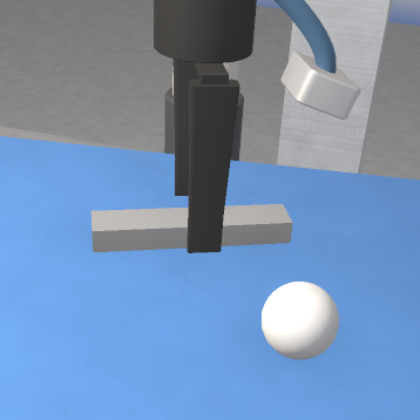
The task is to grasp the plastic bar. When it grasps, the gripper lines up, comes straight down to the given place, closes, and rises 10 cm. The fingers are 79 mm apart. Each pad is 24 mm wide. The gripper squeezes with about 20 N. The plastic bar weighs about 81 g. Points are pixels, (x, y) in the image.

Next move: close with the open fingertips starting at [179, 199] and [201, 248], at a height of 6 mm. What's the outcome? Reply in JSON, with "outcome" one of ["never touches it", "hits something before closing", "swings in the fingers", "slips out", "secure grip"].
{"outcome": "secure grip"}
